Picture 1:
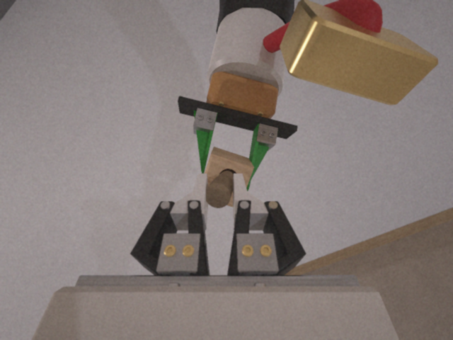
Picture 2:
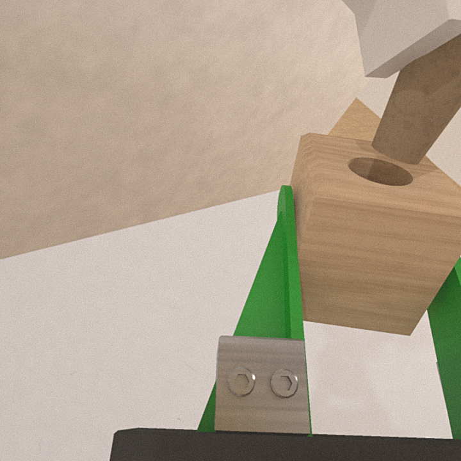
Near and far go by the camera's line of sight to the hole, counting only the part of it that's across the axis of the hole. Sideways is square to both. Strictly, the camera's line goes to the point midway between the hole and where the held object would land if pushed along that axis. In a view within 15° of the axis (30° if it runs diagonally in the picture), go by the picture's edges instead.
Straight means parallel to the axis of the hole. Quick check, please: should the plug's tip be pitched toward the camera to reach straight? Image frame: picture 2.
No
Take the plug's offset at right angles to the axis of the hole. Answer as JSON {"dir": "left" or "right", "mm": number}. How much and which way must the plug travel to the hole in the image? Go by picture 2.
{"dir": "left", "mm": 1.7}
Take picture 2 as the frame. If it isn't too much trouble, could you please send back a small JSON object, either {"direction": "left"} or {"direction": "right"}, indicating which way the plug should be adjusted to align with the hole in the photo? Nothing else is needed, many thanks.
{"direction": "left"}
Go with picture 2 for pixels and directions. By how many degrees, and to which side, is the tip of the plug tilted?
7° to the left
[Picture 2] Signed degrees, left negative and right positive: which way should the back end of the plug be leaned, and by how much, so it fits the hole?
-7°
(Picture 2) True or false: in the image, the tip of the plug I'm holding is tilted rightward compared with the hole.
False
